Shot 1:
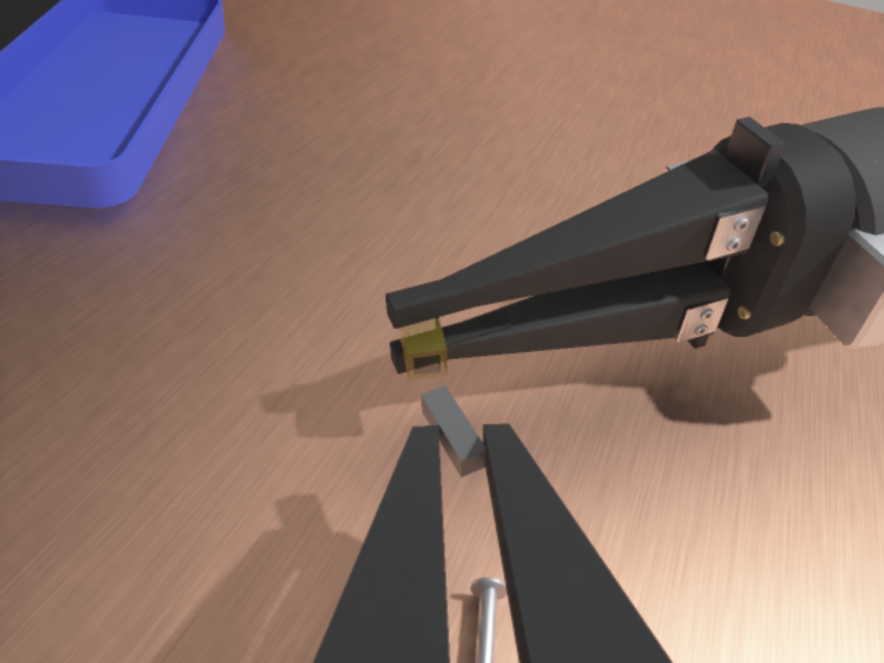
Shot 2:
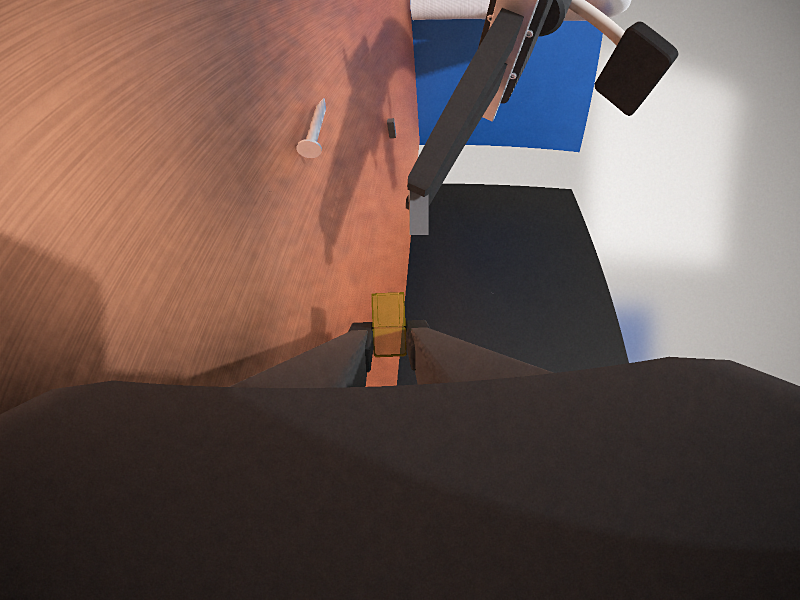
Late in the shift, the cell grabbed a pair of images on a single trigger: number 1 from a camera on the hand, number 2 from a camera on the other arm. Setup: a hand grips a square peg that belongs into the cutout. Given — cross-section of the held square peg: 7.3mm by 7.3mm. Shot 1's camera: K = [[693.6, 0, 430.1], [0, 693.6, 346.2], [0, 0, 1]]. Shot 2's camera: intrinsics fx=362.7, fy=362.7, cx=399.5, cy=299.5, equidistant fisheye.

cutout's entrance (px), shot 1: (427, 365)
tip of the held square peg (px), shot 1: (433, 398)
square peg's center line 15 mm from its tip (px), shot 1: (458, 438)
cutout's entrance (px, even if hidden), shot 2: (387, 294)
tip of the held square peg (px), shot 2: (418, 234)
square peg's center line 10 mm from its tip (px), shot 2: (418, 210)
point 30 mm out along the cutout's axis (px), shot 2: (384, 219)
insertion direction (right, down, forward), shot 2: [0.04, 1.00, -0.06]
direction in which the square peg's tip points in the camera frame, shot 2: [0.00, 0.98, 0.22]
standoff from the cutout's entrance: 2.37 cm
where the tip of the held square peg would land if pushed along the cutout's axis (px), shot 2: (421, 293)
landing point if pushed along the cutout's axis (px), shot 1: (420, 336)
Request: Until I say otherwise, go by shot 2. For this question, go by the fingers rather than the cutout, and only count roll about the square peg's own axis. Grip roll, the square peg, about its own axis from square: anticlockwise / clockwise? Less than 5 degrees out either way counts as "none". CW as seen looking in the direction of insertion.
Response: none
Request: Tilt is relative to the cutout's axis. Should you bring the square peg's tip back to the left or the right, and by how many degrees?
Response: The right, 2.4°
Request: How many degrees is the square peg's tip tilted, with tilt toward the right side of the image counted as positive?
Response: -2.4°
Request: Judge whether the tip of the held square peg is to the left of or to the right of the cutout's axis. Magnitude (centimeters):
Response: 1.32 cm right
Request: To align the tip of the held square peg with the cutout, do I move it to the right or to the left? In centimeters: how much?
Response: 1.32 cm left
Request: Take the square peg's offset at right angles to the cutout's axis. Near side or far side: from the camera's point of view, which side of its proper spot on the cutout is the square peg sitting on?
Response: Far side
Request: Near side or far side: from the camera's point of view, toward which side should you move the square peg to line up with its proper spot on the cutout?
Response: Near side
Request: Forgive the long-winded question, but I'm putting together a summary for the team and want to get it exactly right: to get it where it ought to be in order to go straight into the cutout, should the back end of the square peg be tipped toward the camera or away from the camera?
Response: Away
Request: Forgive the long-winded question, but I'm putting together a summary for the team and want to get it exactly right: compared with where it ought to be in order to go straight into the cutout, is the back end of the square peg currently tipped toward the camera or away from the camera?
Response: Toward
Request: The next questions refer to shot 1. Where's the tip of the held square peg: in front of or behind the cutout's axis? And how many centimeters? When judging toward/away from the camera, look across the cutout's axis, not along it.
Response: 1.34 cm in front
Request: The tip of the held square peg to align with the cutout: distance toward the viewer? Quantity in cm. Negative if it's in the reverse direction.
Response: -1.34
